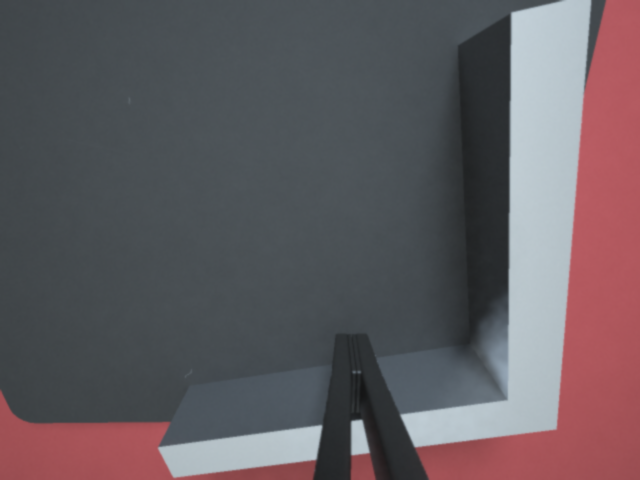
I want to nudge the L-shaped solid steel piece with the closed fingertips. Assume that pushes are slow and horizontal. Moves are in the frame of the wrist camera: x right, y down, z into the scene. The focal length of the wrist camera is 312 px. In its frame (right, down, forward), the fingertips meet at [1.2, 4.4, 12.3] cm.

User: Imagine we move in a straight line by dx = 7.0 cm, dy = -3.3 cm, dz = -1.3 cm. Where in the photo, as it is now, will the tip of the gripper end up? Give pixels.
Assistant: [552, 273]

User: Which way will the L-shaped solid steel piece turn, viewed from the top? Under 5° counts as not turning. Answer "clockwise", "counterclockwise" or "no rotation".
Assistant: no rotation
